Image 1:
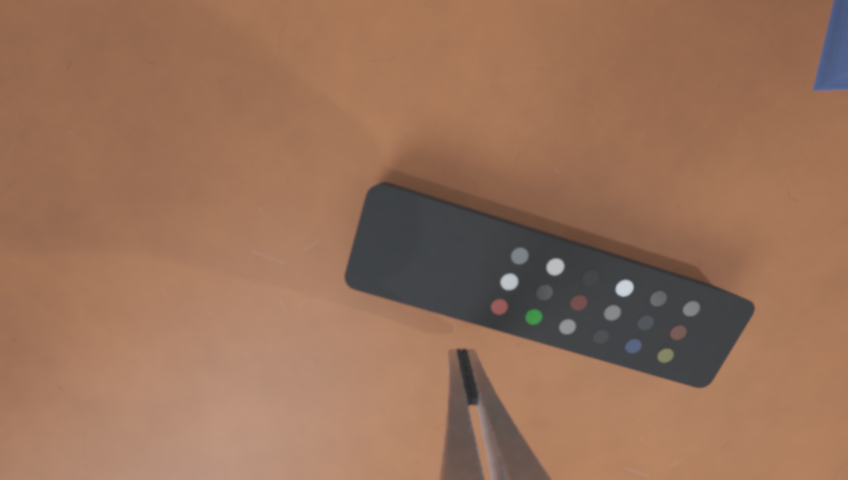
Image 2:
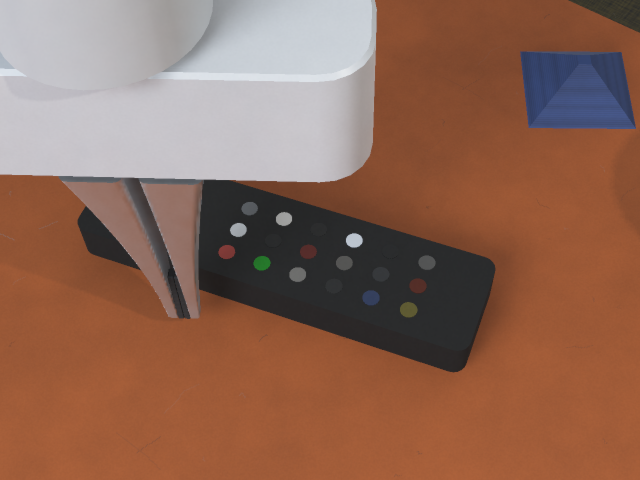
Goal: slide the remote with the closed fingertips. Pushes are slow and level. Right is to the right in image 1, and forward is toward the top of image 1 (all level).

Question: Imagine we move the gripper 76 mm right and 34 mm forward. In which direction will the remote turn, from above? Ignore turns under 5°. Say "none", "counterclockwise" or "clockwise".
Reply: counterclockwise
